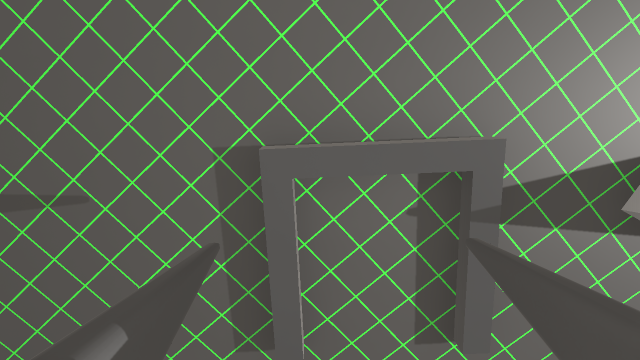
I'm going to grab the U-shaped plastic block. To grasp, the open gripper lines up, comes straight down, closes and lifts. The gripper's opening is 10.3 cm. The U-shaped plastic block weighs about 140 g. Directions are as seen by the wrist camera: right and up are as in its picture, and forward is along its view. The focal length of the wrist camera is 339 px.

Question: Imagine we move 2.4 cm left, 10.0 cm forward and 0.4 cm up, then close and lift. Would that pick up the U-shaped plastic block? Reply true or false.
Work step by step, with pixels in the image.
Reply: Open fingertips: (228, 213) and (372, 211)
Their height above the table: 0.5 cm
Way in: clear.
The fingers overlap it by 1.2 cm from their tips.
Width at the pads: 2.0 cm
Once gripped, the pads press on it head-on.
Weight: about 140 g
Center of mass: (380, 228), 7.3 cm horizontally from the middle of where it's gripped
The pads can hold that.
Answer: true

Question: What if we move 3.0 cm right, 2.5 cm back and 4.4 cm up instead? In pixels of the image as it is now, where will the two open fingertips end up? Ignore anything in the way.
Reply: (285, 133) and (582, 128)

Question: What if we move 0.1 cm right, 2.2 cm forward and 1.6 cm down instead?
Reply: (234, 271) and (447, 267)

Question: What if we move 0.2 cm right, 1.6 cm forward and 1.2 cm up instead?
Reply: (233, 214) and (454, 210)

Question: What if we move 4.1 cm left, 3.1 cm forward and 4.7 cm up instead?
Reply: (157, 142) and (359, 139)
